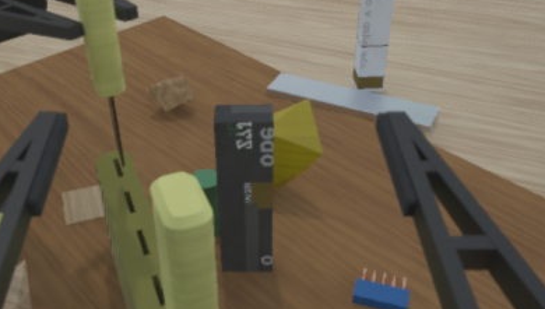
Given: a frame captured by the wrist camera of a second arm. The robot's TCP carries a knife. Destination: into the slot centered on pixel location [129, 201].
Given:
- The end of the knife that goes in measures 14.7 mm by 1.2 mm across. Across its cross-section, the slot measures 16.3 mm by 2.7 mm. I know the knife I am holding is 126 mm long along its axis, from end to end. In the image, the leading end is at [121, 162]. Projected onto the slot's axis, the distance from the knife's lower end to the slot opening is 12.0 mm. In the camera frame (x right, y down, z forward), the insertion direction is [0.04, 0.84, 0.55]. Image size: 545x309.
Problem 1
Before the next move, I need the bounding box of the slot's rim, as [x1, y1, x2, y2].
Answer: [123, 190, 136, 213]
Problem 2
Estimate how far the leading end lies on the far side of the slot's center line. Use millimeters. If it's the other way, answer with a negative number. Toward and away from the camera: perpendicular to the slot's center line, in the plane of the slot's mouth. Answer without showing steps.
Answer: 15.2
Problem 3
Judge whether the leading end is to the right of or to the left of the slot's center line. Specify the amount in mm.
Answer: Left, 0.7 mm
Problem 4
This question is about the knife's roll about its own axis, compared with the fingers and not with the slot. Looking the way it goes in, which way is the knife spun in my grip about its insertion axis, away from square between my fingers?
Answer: Clockwise
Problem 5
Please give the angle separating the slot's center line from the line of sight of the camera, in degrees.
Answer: 51 degrees
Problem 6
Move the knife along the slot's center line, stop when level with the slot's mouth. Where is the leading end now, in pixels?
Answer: [125, 182]
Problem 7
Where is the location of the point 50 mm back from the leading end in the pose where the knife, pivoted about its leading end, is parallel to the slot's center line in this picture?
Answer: [107, 69]
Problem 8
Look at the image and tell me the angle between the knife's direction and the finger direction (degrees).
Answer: 108 degrees
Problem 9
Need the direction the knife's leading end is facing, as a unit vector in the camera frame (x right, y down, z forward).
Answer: [-0.02, 0.65, 0.76]
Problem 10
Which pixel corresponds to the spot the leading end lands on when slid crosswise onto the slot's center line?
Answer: [126, 181]
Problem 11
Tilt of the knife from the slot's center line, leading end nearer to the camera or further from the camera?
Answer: Further
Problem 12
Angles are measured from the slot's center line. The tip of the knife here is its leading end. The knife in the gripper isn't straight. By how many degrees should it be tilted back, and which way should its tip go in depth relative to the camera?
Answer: 17°, tip toward the camera
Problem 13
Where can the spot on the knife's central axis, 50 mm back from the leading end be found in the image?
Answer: [109, 90]
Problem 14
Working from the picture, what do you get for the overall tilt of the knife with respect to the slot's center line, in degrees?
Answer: 17 degrees
